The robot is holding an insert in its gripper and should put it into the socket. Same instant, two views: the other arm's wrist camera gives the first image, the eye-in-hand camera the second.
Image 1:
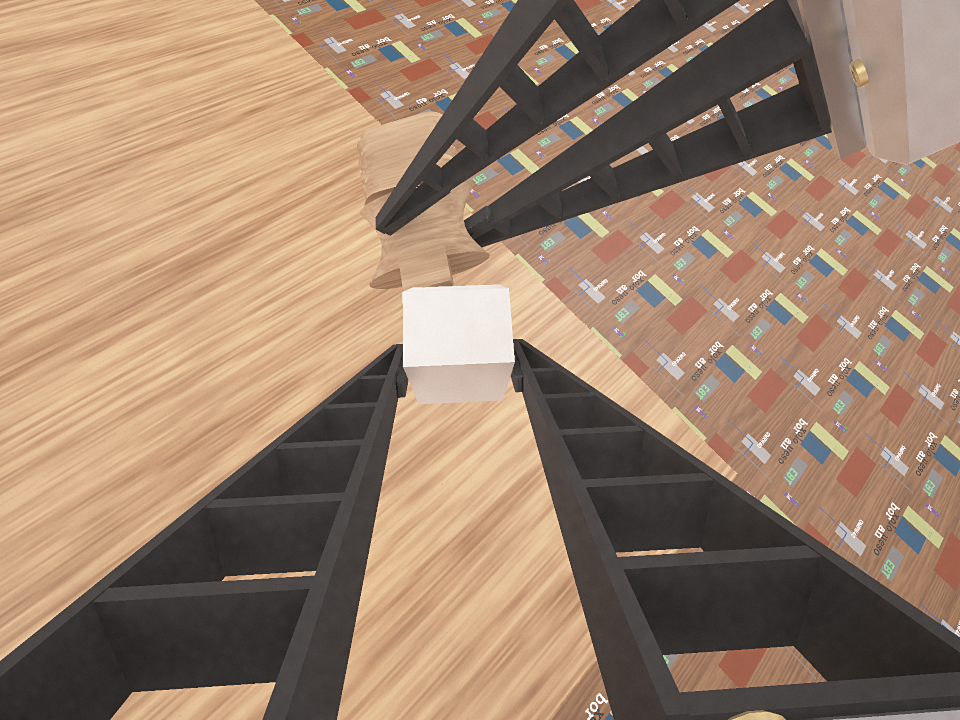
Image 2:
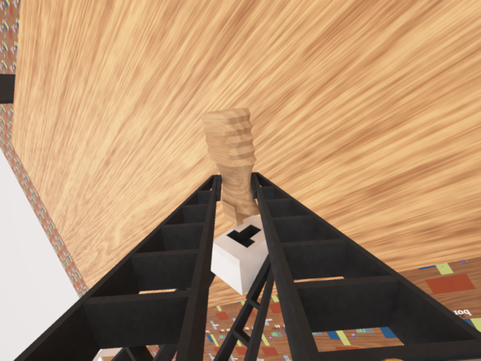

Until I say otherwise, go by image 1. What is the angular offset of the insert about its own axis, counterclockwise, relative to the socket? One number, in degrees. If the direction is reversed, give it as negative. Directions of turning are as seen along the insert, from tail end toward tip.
-11
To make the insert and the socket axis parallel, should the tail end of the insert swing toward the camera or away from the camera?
toward
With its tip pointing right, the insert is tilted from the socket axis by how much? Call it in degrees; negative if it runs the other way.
8
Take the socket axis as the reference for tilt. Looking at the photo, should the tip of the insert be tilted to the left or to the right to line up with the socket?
To the left.
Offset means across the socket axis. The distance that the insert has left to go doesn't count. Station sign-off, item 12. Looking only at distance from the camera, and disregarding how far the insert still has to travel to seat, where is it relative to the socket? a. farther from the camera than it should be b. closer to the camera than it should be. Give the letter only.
a
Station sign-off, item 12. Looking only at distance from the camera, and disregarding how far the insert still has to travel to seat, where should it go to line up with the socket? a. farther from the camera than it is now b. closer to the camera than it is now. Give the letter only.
b
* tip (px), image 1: (433, 296)
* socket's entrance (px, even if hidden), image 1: (455, 313)
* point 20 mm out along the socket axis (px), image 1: (452, 247)
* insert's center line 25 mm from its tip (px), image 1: (420, 220)
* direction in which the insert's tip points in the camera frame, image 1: [0.19, 0.93, -0.33]
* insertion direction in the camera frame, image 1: [0.05, 0.95, -0.31]
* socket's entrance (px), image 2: (246, 233)
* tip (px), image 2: (241, 217)
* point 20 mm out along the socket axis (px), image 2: (243, 201)
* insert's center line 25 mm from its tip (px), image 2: (234, 174)
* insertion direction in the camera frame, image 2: [0.08, 0.90, 0.43]
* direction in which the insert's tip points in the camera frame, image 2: [0.15, 0.94, 0.32]
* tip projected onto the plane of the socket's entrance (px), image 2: (242, 227)
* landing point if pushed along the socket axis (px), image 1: (434, 317)
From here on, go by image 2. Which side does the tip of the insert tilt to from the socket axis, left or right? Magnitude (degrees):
4° right
